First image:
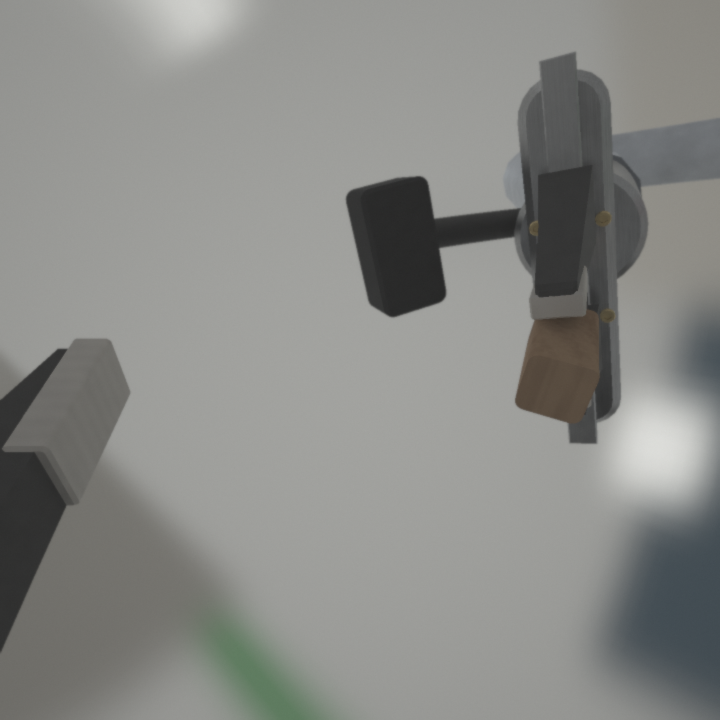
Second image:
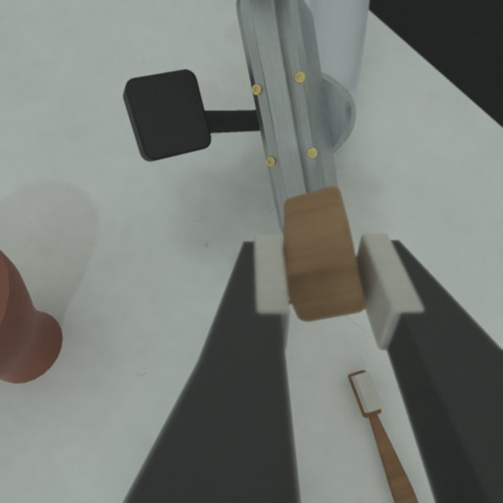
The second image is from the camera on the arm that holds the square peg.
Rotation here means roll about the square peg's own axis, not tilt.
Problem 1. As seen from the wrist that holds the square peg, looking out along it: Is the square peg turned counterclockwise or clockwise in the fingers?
Counterclockwise

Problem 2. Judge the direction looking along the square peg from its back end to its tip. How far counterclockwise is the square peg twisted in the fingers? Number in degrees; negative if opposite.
+21.1
